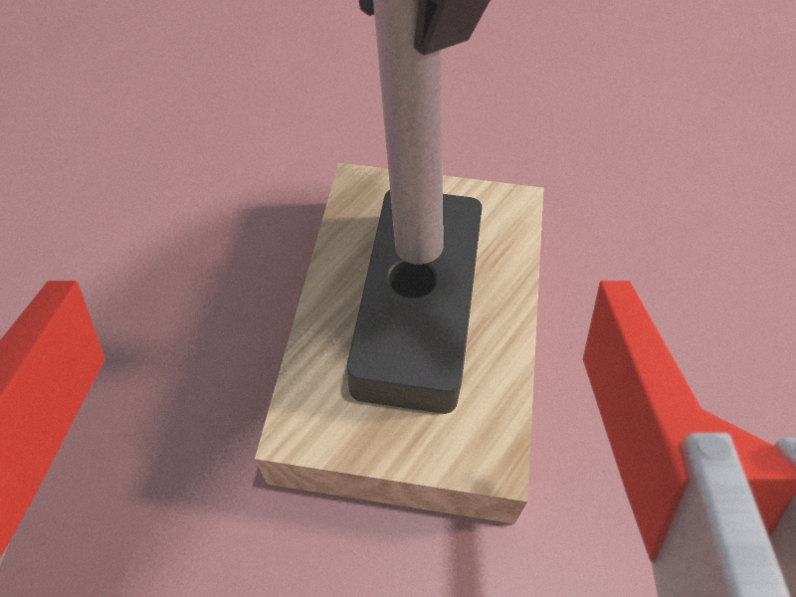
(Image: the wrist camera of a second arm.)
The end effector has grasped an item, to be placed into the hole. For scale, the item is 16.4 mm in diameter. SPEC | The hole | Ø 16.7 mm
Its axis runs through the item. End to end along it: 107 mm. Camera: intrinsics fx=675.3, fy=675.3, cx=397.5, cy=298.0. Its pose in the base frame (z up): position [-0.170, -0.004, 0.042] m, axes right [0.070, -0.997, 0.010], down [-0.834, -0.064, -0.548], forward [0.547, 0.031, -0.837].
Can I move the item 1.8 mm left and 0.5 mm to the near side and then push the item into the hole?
Not yet. Swing the item's top 4 degrees right and 5 degrees to the near side, pivoting on its tip. Then make that move, and slide it straight in.
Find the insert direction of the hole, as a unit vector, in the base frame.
[0.00, 0.00, -1.00]
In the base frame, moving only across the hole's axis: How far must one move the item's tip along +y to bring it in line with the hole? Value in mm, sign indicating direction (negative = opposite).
1.8
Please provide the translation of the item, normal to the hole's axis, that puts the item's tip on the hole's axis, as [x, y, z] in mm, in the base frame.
[-0.5, 1.8, 0.0]
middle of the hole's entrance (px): [412, 277]
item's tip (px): [419, 246]
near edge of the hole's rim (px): [411, 296]
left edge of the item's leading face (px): [395, 246]
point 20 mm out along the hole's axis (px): [413, 243]
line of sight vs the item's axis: 43 degrees
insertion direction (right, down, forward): [-0.01, 0.55, 0.84]
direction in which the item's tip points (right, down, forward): [0.06, 0.62, 0.78]
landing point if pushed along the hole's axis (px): [417, 276]
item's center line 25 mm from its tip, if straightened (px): [422, 196]
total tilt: 6 degrees
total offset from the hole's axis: 1.9 mm
